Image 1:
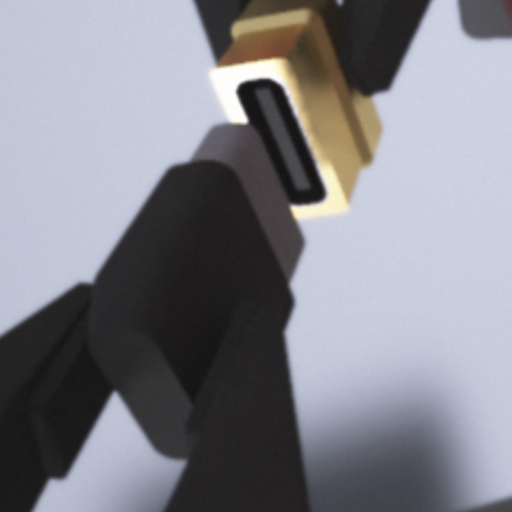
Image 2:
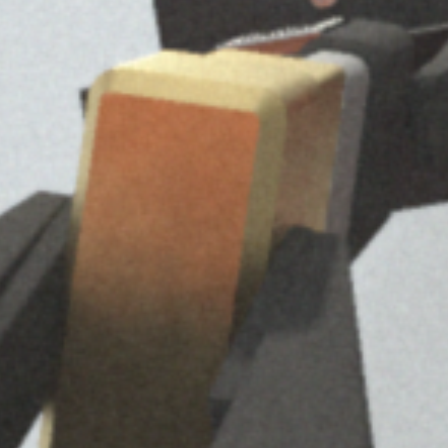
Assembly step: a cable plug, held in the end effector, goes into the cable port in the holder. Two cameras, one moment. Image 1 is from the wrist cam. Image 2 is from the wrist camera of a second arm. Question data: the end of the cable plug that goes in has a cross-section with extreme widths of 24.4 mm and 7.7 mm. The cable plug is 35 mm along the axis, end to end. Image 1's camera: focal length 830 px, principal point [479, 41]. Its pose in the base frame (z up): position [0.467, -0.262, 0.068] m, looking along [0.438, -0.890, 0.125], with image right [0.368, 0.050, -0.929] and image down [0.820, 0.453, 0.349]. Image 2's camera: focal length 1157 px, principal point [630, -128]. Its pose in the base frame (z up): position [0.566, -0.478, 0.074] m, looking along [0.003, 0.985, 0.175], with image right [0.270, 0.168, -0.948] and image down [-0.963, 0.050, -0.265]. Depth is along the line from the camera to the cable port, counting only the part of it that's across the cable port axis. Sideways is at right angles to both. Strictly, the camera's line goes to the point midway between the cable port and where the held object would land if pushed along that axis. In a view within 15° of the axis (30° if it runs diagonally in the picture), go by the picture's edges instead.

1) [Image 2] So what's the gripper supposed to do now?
It's lined up and straight, so push it straight in.
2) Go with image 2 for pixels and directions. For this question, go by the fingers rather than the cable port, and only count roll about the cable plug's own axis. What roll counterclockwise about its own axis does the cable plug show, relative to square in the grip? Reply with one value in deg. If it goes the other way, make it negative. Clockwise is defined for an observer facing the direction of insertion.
18
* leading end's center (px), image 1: [258, 190]
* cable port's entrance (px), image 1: [282, 144]
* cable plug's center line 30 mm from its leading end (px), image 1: [173, 360]
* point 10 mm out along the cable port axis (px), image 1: [261, 184]
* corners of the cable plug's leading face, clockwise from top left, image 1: [202, 125], [252, 117], [311, 249], [264, 255]
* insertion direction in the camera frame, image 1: [0.09, -0.49, 0.87]
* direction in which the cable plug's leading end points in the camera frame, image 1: [0.09, -0.49, 0.87]
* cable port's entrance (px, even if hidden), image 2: [261, 206]
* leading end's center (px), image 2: [296, 178]
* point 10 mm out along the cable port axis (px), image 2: [293, 181]
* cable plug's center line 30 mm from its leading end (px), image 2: [367, 124]
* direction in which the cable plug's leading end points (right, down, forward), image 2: [-0.02, -0.02, -1.00]
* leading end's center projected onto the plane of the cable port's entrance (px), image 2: [260, 206]
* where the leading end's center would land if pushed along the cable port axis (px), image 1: [281, 144]
